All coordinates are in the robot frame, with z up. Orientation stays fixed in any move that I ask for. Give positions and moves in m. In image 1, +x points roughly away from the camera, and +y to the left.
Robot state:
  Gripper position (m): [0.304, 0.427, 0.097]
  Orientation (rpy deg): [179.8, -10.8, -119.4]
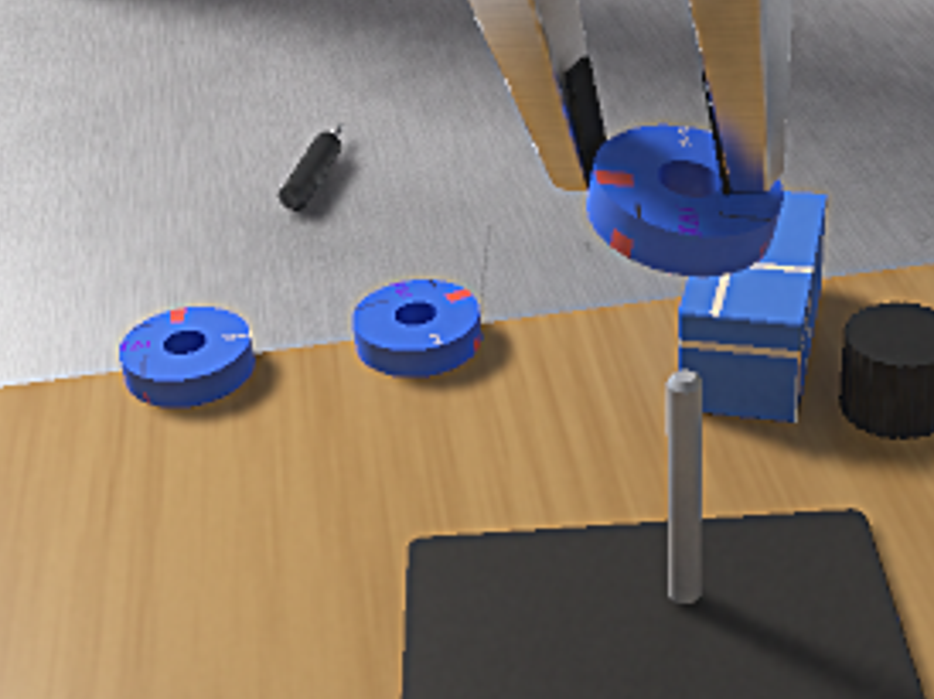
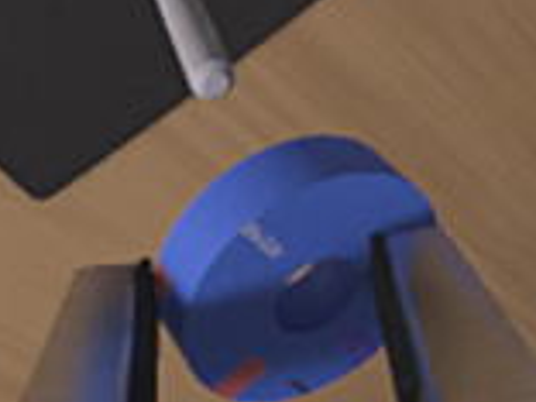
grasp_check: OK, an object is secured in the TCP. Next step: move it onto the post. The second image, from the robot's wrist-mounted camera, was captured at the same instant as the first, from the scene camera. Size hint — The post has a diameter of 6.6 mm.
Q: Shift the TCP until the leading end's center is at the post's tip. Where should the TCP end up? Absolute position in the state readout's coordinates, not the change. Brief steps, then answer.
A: Now at [0.304, 0.427, 0.097]
Move by [0.002, -0.001, -0.035]
x: 0.304 + 0.002 = 0.306
y: 0.427 - 0.001 = 0.426
z: 0.097 - 0.035 = 0.062
Answer: [0.306, 0.426, 0.062]
